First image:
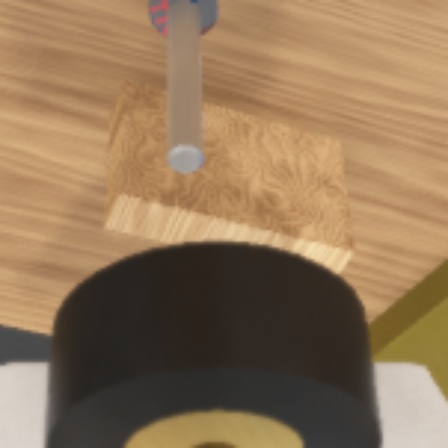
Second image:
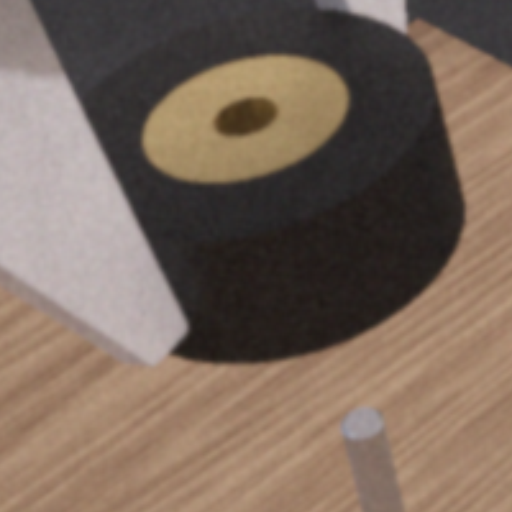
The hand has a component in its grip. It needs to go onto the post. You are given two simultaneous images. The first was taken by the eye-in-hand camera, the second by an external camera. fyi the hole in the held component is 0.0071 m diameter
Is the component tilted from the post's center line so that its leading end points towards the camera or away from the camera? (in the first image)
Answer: towards
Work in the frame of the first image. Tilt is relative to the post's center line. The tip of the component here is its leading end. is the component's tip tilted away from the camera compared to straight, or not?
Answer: no
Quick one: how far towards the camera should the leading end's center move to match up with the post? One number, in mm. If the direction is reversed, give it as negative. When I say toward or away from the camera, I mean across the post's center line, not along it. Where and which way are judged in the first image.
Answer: 2.2
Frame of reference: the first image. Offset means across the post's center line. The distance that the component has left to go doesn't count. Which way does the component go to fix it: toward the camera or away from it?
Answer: Toward the camera, 2.2 mm.
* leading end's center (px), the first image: (208, 336)
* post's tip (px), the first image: (185, 162)
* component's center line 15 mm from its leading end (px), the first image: (212, 436)
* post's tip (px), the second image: (361, 419)
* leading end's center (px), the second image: (287, 242)
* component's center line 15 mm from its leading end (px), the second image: (252, 136)
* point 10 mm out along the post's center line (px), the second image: (347, 362)
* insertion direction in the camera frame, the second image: [0.06, 0.74, 0.68]
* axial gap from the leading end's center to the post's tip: 30.7 mm
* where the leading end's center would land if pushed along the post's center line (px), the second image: (335, 431)
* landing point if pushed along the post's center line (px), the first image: (204, 172)
